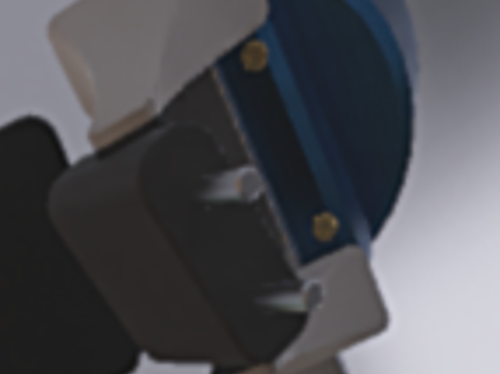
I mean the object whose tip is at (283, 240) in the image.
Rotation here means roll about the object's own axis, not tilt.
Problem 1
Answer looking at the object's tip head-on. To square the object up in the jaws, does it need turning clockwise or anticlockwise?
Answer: Clockwise
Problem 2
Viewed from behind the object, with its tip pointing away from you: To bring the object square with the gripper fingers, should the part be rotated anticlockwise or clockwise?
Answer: Anticlockwise
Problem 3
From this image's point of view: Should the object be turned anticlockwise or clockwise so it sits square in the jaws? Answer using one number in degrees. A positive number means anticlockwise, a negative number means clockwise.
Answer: -8
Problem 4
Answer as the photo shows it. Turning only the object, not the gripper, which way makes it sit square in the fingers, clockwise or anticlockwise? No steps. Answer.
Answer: Clockwise
